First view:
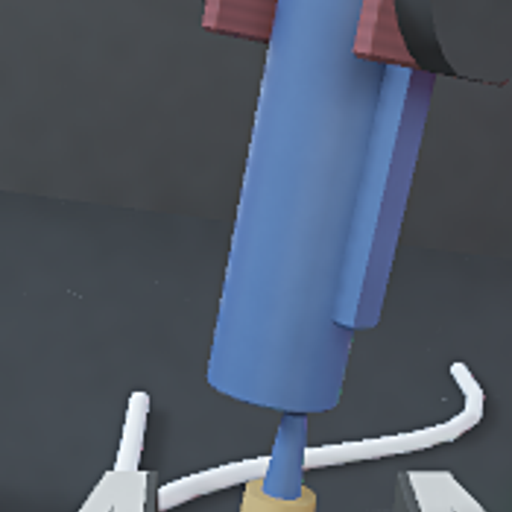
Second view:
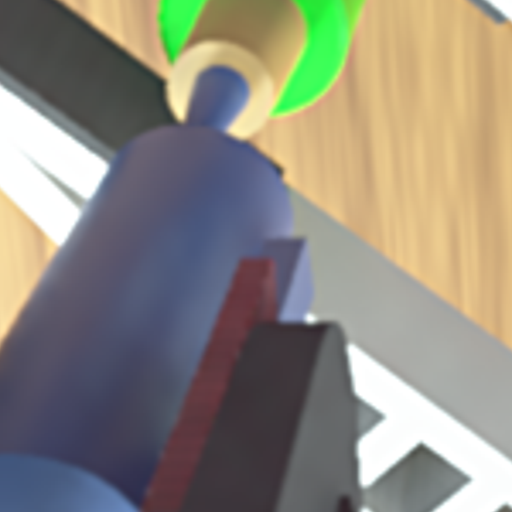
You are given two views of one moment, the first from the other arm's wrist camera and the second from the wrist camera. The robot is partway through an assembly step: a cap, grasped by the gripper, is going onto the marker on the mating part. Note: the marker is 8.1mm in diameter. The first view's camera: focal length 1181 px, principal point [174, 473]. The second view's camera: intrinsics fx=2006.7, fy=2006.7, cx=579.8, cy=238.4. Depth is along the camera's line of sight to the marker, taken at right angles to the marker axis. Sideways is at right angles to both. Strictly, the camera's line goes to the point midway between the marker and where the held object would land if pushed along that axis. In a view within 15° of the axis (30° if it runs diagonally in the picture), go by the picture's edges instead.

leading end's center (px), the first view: [271, 391]
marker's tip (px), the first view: [295, 413]
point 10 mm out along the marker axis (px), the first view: [313, 314]
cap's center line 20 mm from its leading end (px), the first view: [315, 180]
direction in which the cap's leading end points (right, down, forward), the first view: [-0.17, 0.93, 0.34]
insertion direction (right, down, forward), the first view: [-0.14, 0.93, 0.35]
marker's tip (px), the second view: [197, 139]
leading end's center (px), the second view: [195, 215]
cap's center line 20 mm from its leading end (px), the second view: [129, 355]
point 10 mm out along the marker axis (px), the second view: [165, 203]
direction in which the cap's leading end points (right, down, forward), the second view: [0.00, -0.40, 0.92]
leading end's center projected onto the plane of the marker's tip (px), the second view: [202, 198]
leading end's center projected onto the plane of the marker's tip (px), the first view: [267, 418]
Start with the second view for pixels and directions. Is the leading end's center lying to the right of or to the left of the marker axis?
right
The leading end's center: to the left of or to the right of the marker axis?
right
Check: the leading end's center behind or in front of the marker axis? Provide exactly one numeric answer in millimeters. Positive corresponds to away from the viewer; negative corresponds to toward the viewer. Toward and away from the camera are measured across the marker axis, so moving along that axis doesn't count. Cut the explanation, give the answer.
3.7
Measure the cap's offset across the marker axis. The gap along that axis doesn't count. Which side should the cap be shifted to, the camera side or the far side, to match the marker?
The camera side, 3.7 mm.
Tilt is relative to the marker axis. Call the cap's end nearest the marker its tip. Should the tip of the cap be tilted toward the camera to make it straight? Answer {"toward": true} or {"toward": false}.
{"toward": true}
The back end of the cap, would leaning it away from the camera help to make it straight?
Yes
